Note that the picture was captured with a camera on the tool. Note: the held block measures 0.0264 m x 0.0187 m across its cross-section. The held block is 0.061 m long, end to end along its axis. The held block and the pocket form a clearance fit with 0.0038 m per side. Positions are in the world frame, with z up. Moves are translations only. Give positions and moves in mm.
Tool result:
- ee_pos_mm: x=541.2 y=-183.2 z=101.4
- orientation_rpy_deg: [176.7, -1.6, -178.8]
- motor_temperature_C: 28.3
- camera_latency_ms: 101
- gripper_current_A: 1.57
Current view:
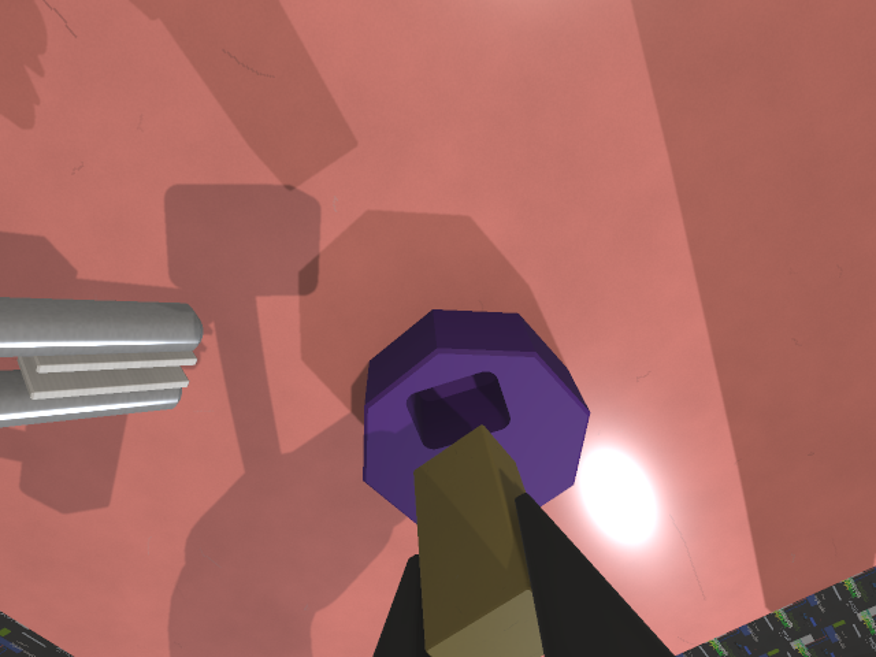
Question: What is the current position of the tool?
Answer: x=541.2 y=-183.2 z=101.4
